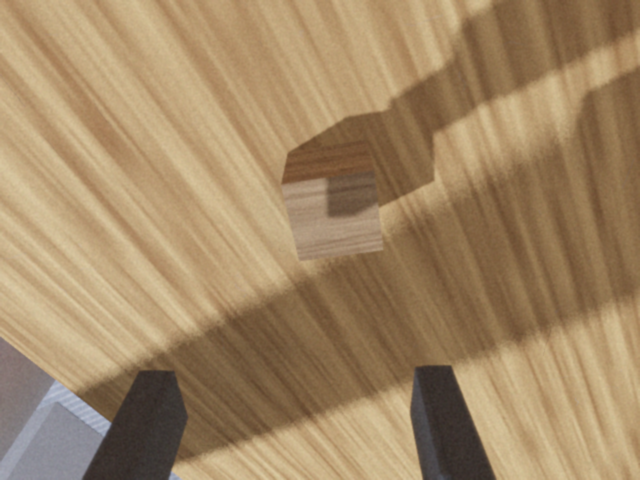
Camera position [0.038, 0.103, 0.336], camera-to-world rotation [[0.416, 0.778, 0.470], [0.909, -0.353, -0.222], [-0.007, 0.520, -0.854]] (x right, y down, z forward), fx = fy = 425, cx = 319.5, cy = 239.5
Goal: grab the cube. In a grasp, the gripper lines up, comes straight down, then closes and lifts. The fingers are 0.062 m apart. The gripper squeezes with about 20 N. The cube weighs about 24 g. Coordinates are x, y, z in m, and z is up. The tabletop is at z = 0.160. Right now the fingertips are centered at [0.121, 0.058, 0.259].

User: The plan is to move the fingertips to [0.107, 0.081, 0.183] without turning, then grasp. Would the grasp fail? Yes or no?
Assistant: No

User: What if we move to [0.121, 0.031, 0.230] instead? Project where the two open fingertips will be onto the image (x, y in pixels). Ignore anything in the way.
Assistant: [141, 343] and [321, 340]

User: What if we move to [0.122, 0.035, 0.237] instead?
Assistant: [146, 358] and [334, 354]

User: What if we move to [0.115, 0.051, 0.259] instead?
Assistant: [148, 388] and [379, 384]

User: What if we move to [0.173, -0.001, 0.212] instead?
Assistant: [169, 412] and [304, 410]

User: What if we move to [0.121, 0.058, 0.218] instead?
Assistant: [215, 297] and [390, 293]
